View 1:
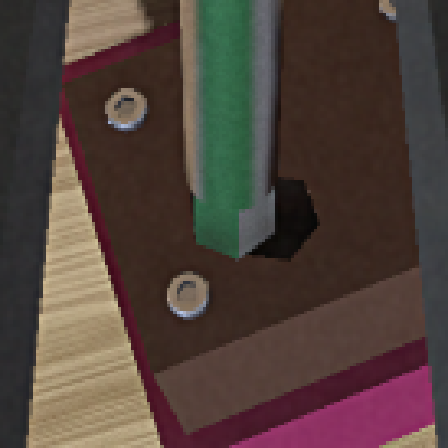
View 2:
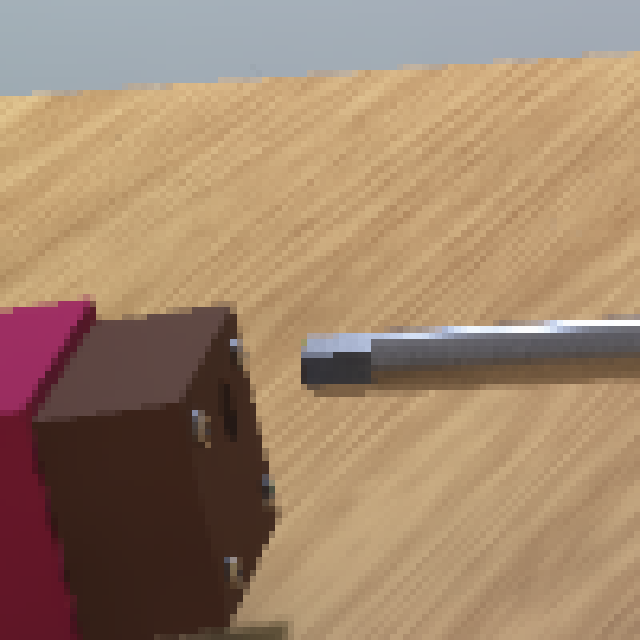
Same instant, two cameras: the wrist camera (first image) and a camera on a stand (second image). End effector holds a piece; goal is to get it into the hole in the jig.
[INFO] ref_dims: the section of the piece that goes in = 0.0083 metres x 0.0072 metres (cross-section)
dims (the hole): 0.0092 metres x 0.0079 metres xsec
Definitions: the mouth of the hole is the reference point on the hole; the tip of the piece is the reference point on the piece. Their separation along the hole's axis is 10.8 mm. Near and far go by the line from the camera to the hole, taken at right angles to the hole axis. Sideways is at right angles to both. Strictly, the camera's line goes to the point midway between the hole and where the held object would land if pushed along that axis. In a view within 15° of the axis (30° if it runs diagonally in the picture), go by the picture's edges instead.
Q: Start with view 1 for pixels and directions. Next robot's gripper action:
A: Tilt the piece's tail end 9.8° left, pivoting on its leading end. Roll it 11.3° counterclockwise, as seen from its tail end. Move the piece 3.7 mm right and 3.0 mm to the far side. Then slide it straight in.
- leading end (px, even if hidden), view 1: (231, 218)
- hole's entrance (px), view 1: (273, 217)
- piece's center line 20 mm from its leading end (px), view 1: (231, 112)
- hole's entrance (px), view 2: (228, 409)
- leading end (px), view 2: (308, 367)
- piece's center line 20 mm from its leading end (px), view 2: (454, 358)
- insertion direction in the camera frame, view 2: [-0.99, 0.14, -0.01]
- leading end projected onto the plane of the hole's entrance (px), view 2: (227, 378)
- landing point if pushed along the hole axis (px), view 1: (249, 260)
